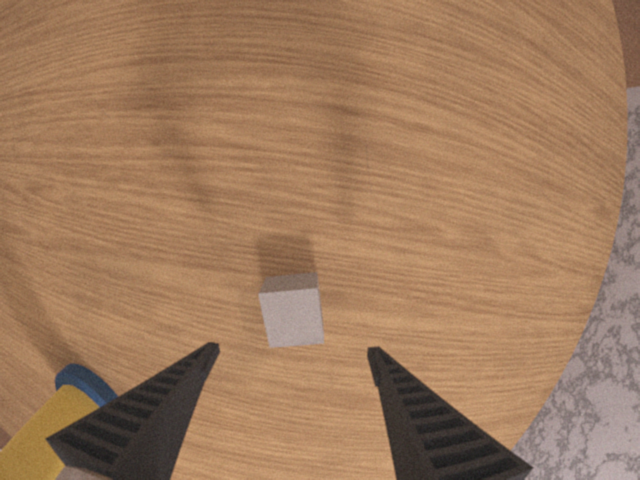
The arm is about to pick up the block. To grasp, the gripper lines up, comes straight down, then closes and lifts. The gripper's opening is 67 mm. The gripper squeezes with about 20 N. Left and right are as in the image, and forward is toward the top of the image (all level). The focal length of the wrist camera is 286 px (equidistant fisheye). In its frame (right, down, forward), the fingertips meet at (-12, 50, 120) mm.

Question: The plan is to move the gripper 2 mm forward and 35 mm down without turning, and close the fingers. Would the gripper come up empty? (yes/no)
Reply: no

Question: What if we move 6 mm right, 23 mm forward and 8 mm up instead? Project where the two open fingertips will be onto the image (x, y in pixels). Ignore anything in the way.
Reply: (220, 311) and (388, 314)

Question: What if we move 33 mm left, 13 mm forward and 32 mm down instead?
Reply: (180, 292) and (296, 297)

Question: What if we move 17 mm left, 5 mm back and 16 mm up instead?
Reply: (176, 372) and (329, 384)

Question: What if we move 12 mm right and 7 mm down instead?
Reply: (247, 340) and (389, 341)

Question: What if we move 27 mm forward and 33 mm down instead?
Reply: (232, 268) and (359, 270)

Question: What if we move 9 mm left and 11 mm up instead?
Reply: (193, 358) and (348, 366)

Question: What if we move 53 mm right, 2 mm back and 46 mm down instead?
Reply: (331, 308) and (437, 305)
